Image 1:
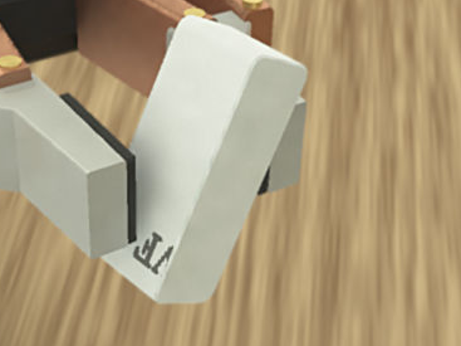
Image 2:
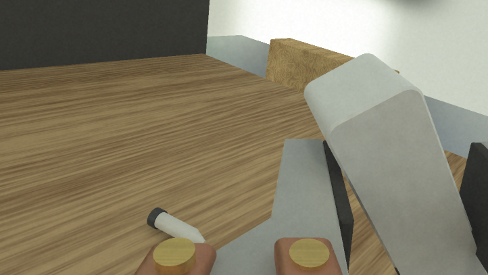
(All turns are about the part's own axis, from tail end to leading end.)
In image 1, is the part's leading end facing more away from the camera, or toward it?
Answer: Toward
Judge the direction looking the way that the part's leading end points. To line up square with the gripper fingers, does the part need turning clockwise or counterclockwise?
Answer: Clockwise
